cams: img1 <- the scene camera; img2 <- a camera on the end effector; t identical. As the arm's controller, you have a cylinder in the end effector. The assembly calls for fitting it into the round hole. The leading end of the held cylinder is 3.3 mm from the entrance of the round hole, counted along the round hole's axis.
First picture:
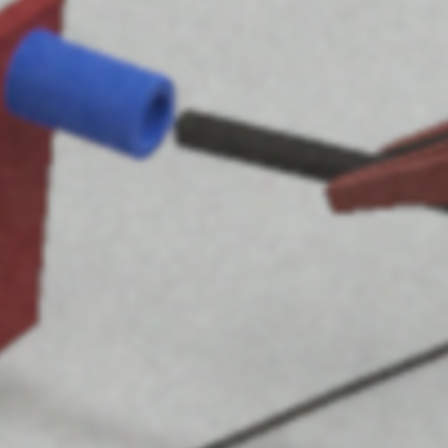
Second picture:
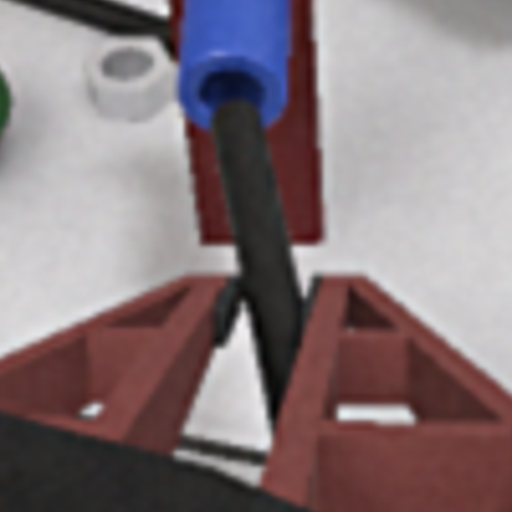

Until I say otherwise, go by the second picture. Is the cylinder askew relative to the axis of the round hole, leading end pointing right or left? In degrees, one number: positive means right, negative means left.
-10
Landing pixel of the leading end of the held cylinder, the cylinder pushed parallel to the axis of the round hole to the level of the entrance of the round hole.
(235, 97)
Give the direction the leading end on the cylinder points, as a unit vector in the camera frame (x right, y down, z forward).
[-0.21, -0.72, 0.67]
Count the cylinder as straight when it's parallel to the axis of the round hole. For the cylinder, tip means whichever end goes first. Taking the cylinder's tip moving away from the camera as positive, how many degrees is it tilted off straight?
2°
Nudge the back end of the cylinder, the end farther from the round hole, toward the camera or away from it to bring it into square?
Away from it
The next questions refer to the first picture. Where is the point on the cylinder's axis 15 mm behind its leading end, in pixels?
(277, 151)
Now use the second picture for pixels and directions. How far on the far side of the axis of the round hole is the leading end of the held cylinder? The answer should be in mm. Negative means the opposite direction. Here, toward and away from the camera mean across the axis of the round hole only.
0.1
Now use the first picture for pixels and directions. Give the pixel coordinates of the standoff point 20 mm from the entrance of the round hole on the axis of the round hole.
(278, 165)
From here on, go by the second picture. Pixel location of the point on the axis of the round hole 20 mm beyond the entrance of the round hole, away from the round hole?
(223, 217)
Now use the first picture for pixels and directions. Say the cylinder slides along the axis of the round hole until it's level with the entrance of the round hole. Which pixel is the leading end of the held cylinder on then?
(157, 119)
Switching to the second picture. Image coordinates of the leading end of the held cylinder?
(234, 116)
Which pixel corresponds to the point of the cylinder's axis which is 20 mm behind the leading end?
(260, 235)
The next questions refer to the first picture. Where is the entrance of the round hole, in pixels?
(155, 119)
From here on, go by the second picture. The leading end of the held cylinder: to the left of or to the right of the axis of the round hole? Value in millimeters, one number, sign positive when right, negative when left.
0.5
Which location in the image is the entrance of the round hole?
(231, 96)
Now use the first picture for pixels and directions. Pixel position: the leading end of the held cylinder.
(177, 126)
